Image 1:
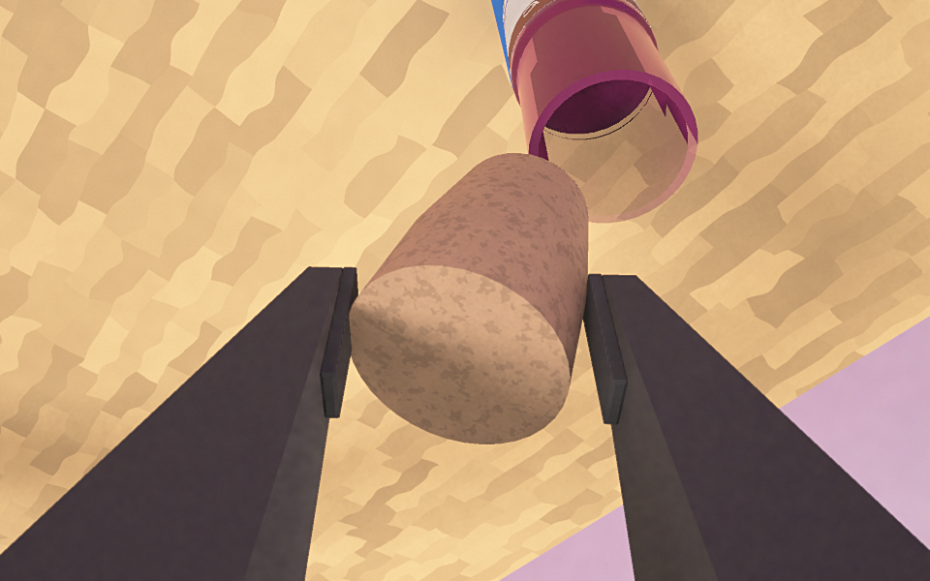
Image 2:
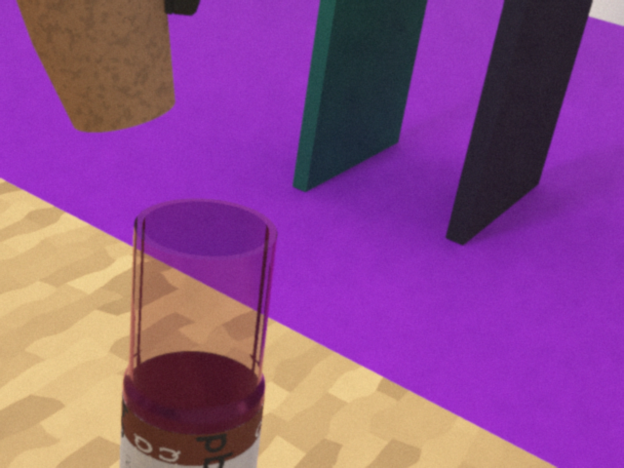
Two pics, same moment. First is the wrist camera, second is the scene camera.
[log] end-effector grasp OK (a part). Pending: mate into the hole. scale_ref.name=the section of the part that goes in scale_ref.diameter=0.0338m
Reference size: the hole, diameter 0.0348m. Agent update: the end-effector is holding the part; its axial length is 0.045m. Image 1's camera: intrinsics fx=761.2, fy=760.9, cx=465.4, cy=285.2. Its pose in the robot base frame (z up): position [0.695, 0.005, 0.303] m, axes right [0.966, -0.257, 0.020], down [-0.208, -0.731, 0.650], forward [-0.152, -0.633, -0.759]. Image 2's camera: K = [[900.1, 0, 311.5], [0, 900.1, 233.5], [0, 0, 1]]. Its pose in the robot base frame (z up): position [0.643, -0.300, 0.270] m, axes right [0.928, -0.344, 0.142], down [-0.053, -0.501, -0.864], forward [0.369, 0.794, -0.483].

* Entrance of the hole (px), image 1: [612, 151]
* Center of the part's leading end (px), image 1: [521, 214]
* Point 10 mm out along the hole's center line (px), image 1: [619, 171]
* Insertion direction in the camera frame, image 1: [0.00, -0.60, 0.80]
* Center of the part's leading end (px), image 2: [124, 112]
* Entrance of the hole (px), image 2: [206, 227]
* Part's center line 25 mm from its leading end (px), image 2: [97, 17]
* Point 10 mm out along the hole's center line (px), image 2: [208, 193]
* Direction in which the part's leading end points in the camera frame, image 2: [0.17, 0.88, 0.45]
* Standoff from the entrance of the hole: 30.6 mm
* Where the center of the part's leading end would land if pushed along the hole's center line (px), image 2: [121, 219]
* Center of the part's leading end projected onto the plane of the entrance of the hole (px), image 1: [513, 145]

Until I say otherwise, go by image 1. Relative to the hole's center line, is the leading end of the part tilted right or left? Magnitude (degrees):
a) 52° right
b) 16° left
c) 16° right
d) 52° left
c

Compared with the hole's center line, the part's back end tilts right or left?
Left

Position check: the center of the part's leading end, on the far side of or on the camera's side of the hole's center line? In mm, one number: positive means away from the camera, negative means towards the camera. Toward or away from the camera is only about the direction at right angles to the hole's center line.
-7.8

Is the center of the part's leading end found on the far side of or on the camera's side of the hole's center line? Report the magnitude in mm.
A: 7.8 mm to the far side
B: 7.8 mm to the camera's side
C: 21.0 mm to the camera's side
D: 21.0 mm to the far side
B

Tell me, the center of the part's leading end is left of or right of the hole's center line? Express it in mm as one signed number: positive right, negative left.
-21.8

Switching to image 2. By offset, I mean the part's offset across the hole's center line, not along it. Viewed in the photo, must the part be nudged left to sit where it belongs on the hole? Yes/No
No
